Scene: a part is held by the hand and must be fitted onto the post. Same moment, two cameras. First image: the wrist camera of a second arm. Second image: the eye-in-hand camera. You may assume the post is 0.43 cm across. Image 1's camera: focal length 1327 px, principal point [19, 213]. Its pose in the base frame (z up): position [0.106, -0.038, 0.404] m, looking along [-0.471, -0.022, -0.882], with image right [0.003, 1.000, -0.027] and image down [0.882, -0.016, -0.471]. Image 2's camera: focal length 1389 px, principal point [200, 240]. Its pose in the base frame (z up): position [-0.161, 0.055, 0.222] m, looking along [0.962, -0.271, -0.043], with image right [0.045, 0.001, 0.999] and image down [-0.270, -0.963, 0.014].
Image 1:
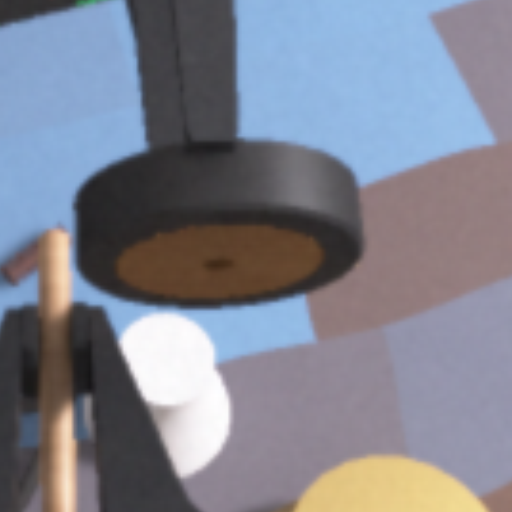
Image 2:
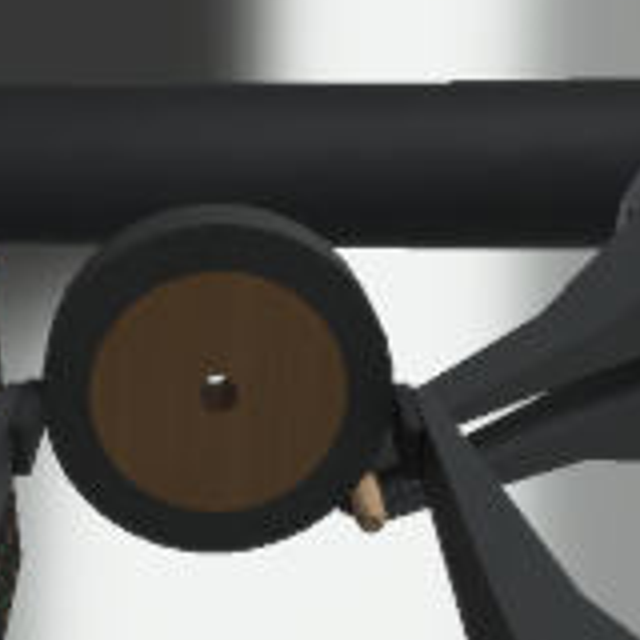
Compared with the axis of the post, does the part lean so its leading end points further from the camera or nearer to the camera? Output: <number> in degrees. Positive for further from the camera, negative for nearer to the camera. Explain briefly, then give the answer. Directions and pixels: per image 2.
If it were straight, the part would be seen about 21° from end-on
It's seen about 21° from end-on
Its tail end leans 21 - 21 = 0°
Final answer: 0
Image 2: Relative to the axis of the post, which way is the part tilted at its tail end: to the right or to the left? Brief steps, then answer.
Leading end at [214, 363]
10 mm back along its center line: [218, 391]
If it were straight, that would be at [215, 391]
The difference has a component of 3.0 px to the right
At about 7.81 px/mm, that's 3.0 / 7.81 = 0.4 mm
Its tail end leans asin(0.4 / 10) = 2° that way, so its leading end points to the left
Final answer: Right
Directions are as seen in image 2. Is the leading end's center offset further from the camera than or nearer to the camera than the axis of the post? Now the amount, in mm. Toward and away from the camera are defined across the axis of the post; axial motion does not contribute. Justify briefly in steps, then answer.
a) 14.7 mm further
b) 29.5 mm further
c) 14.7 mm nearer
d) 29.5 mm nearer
Image 2: leading end at [214, 363], post at [372, 523]
Image 1: leading end at [218, 264], post at [53, 232]
Let g be the gap along the axis, d the offset away from image 2's camera, and s the offset to the right in image 2
s ≈ -17.9 mm
In image 2 it looks -25.4 mm out along the axis: 0.47 g + 0.88 d + 0.08 s = -25.4
In image 1 it looks -5.5 mm out along the axis: 0.91 g + 0.07 d + 0.41 s = -5.5
Solving: g = 4.3 mm, d = -29.5 mm
Final answer: d
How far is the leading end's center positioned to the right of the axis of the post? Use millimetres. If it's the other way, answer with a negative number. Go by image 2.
-17.9
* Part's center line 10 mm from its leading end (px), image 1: [214, 205]
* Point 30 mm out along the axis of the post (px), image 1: [50, 50]
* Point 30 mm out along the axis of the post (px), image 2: [402, 637]
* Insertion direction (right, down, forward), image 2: [0.00, -0.27, 0.96]
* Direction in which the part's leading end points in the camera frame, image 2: [-0.04, -0.27, 0.96]
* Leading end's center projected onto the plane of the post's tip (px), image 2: [213, 352]
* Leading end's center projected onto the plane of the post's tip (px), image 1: [220, 290]
